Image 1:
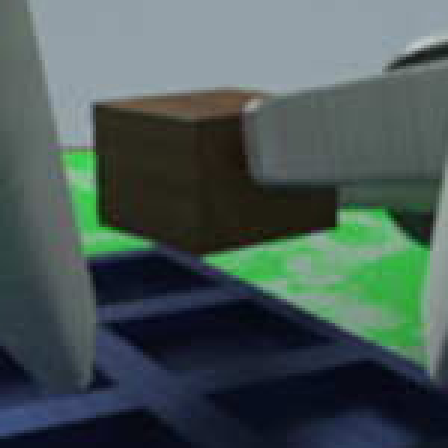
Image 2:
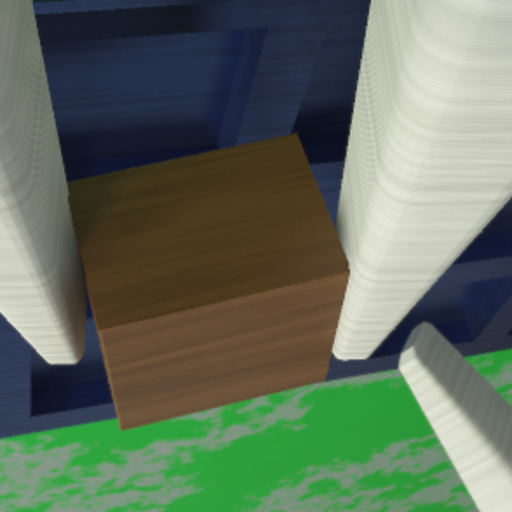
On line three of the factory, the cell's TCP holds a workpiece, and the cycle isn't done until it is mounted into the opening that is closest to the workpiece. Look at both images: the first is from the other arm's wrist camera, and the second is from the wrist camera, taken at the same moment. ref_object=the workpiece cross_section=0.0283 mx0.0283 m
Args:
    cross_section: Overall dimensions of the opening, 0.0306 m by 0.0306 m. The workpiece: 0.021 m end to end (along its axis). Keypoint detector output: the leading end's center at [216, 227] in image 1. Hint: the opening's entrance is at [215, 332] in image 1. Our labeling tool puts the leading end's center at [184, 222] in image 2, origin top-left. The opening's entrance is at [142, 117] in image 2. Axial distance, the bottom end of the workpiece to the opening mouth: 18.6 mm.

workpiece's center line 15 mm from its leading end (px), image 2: [214, 320]

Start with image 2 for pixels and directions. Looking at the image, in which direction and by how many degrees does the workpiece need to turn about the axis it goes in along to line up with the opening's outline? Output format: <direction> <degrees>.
clockwise 10

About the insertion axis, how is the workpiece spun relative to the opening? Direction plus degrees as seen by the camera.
CCW 10°
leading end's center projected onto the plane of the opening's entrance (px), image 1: [217, 334]
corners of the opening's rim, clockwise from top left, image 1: [97, 322], [249, 296], [340, 342], [173, 376]
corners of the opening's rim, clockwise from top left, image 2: [34, 44], [268, 27], [227, 174], [32, 196]
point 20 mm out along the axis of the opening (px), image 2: [177, 232]
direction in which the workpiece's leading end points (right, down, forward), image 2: [-0.25, -0.83, 0.49]
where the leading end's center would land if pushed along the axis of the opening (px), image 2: [151, 117]

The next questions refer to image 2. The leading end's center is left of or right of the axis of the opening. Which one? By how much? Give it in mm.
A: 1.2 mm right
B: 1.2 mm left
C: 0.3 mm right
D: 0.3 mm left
A

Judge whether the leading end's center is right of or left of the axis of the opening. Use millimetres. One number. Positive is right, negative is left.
1.2
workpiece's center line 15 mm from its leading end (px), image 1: [214, 136]
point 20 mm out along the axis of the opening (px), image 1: [213, 217]

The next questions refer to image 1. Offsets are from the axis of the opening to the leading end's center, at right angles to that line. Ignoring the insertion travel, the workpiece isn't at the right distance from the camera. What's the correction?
Move it farther from the camera.

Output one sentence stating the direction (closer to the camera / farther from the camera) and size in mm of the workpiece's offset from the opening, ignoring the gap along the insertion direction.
The workpiece is 1.2 mm closer to the camera.

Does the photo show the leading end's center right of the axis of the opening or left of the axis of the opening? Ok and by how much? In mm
0.4 mm right
